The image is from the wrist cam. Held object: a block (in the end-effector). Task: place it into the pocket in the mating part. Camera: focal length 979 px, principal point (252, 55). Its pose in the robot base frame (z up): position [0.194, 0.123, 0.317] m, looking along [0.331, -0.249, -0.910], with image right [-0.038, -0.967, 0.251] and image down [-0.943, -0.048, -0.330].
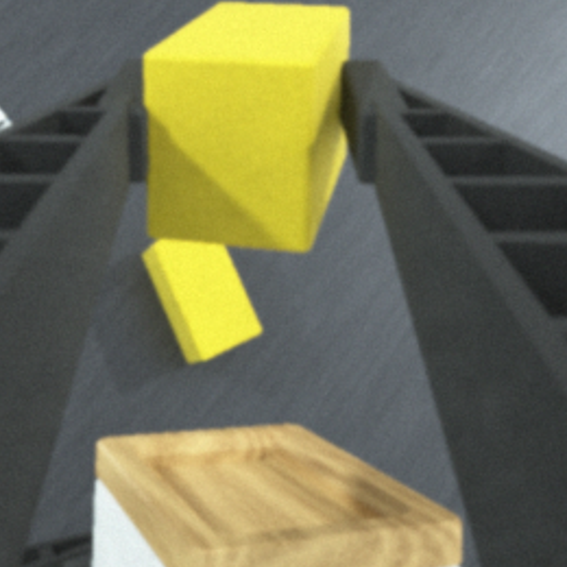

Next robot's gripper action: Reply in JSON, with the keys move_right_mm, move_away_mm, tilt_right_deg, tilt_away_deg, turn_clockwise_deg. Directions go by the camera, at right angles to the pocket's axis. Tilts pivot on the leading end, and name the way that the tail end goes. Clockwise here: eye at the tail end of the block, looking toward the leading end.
{"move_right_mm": 0.2, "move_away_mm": 0.1, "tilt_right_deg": 0, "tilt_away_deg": 21, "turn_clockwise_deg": -32}

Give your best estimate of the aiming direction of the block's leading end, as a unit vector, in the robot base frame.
[-0.85, -0.10, -0.52]

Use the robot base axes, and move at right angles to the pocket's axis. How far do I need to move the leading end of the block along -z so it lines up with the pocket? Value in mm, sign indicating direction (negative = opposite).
0.0

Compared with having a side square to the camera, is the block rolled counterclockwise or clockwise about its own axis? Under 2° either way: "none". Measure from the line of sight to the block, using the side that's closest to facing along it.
Clockwise

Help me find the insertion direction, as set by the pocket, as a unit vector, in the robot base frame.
[-0.98, 0.00, -0.20]

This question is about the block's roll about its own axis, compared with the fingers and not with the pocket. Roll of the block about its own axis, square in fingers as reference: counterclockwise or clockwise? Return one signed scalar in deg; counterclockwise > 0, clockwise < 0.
-12
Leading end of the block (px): (257, 193)
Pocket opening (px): (255, 473)
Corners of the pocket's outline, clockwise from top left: (141, 444), (276, 434), (398, 509), (227, 528)
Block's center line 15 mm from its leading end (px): (258, 86)
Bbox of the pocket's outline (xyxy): [141, 434, 398, 528]
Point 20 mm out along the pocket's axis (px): (257, 317)
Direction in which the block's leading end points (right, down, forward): [0.00, 0.98, 0.22]
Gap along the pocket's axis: 36.5 mm
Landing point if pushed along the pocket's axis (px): (254, 473)
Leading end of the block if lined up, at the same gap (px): (259, 193)
